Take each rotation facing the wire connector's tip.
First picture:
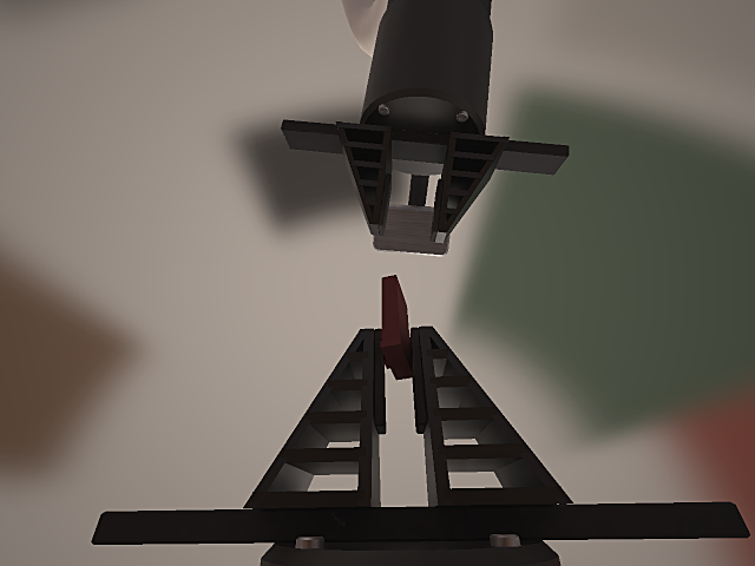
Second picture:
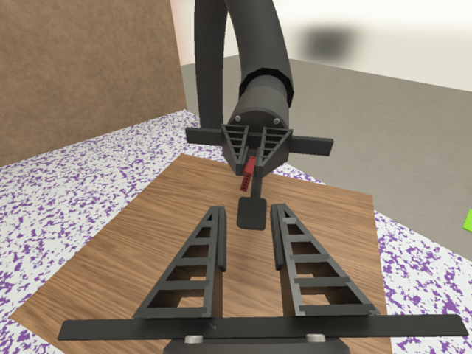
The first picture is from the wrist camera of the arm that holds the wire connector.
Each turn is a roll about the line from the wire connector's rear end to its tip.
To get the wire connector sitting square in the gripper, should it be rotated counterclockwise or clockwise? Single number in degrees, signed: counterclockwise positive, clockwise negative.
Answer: 12
